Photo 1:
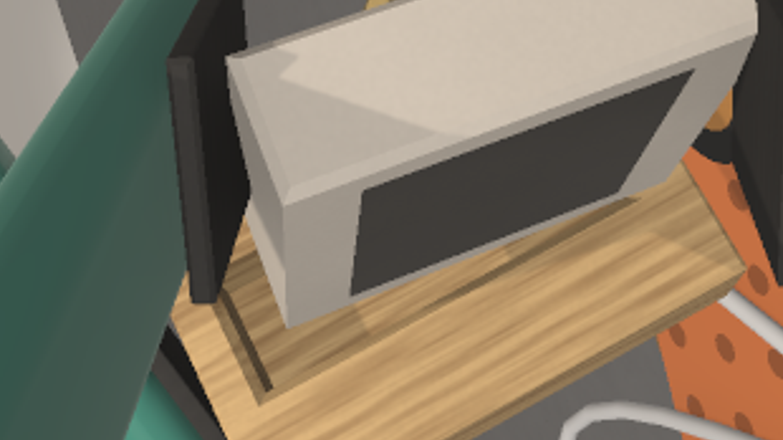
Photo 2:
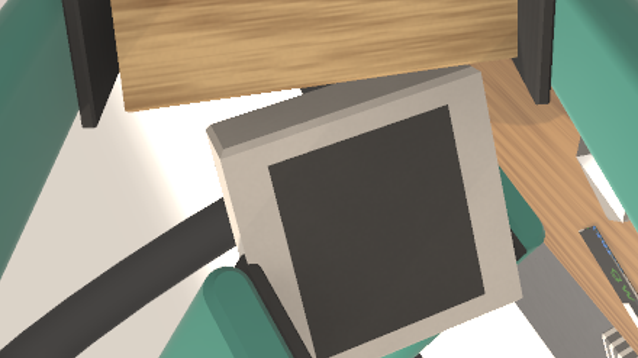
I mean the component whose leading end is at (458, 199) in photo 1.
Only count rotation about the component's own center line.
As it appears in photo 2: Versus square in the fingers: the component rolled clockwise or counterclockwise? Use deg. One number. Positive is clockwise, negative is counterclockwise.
22
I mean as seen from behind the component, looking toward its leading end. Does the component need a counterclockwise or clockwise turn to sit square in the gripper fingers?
clockwise
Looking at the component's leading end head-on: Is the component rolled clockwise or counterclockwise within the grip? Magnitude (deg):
clockwise, 22°
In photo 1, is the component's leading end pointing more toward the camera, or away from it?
away
